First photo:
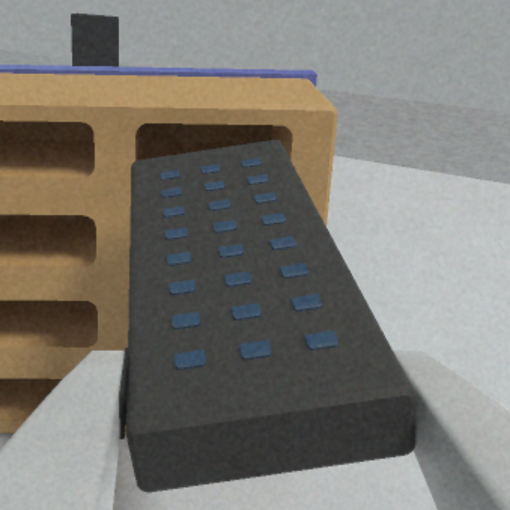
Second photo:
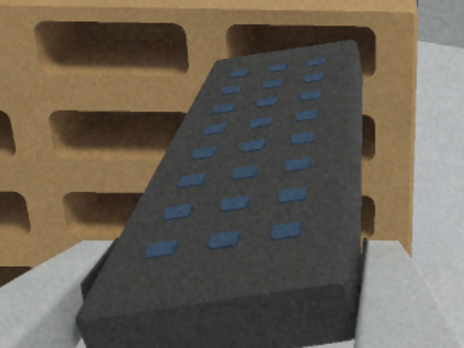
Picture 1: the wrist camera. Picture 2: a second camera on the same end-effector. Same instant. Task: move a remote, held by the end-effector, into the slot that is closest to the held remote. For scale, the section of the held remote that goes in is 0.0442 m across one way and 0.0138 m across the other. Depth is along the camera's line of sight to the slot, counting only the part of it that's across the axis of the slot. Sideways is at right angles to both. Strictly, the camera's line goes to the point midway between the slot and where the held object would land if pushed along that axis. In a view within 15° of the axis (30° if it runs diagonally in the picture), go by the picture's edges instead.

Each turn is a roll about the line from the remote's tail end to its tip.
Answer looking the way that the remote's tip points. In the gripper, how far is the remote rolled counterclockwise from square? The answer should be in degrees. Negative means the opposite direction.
8
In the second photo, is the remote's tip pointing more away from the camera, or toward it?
away
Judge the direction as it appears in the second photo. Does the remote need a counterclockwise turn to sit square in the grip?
no
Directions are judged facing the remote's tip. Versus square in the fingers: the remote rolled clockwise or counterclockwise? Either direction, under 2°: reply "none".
clockwise
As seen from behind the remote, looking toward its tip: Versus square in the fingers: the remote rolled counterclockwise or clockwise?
counterclockwise
